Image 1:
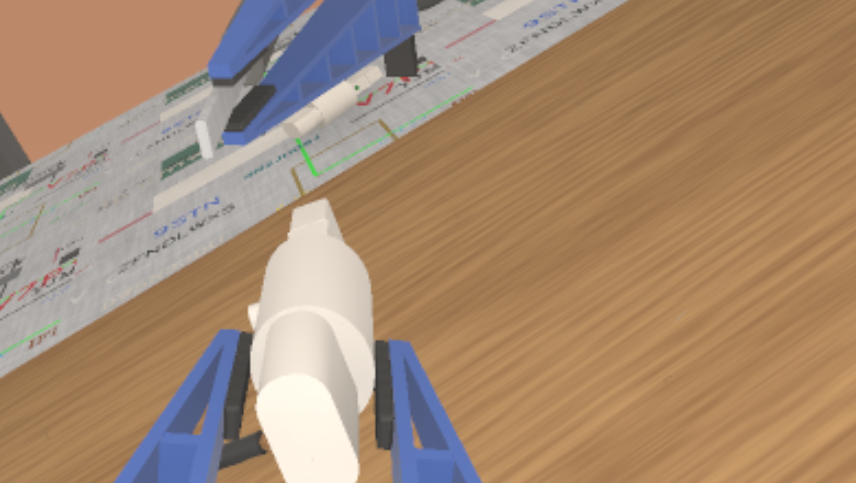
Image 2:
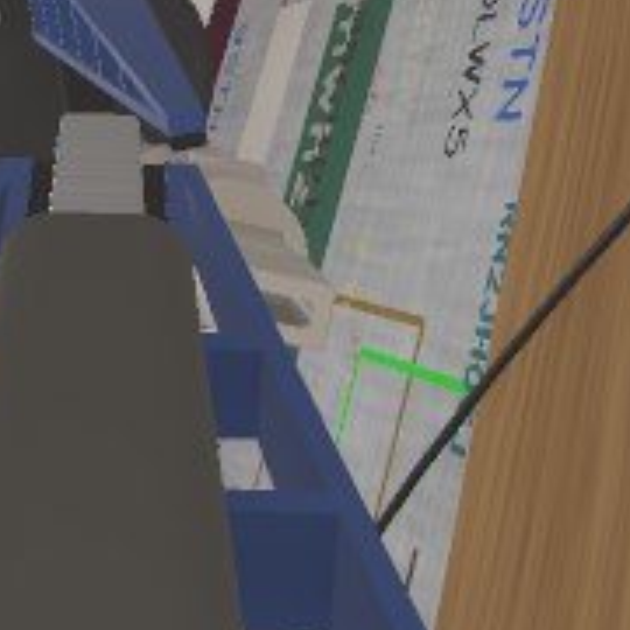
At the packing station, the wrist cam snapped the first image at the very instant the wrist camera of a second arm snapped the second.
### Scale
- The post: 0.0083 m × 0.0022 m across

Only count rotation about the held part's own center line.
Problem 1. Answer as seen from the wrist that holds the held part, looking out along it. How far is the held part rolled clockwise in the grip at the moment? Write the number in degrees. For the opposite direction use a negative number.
-24
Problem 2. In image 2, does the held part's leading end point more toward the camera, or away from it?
toward
